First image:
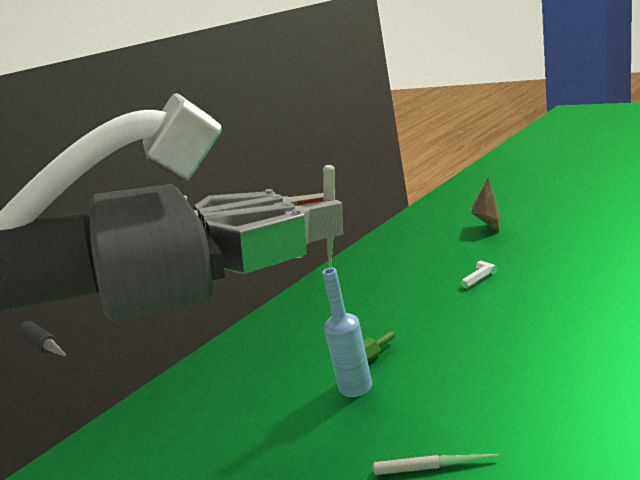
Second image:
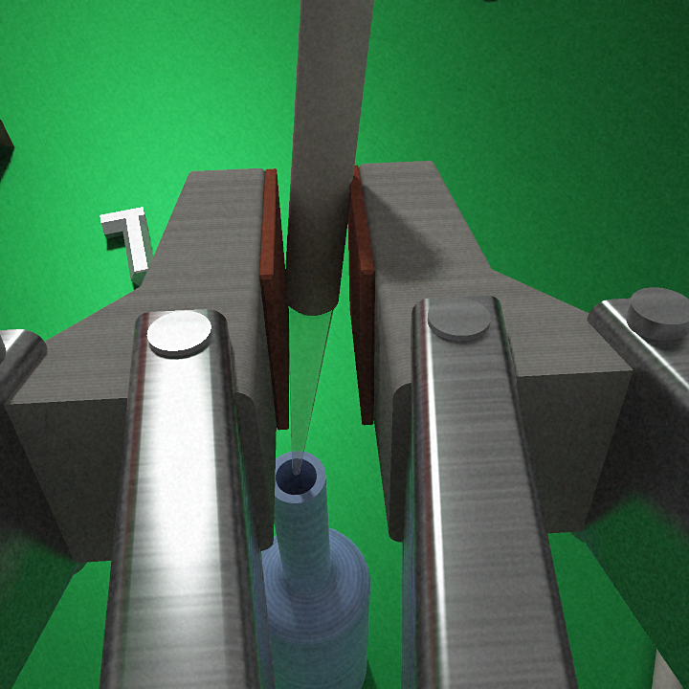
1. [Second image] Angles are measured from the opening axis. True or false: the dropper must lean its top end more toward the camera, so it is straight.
True

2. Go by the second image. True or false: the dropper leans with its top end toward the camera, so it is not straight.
False

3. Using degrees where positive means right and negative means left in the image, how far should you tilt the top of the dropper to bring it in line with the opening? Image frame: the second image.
-7.5°

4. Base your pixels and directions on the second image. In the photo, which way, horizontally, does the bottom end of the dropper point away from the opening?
Left

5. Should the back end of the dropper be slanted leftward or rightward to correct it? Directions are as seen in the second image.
It should be slanted leftward.
